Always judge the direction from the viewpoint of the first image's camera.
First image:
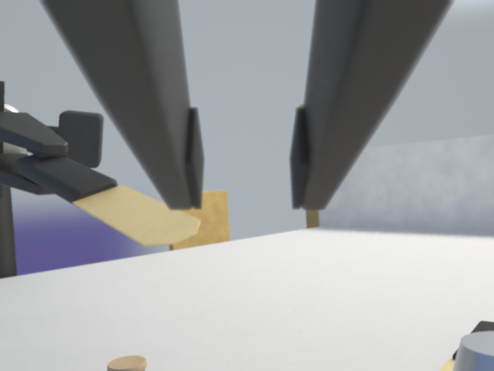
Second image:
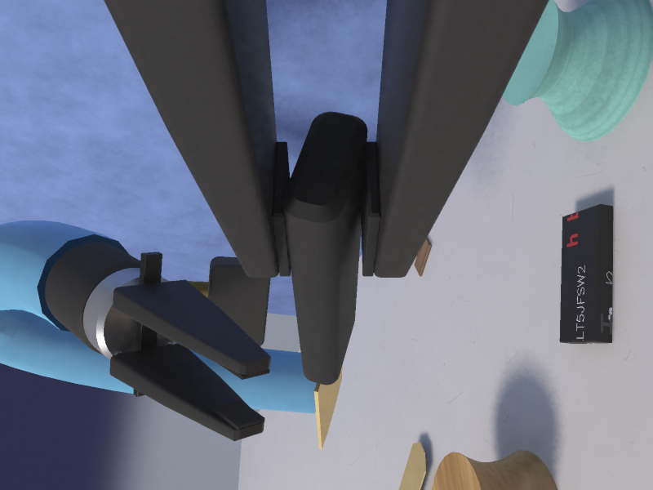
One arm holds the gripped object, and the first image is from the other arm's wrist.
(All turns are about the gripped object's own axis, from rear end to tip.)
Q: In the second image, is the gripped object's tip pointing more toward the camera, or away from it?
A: away

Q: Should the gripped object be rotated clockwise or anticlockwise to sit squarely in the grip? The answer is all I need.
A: clockwise

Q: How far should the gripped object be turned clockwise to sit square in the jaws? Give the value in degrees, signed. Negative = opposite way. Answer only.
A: 16
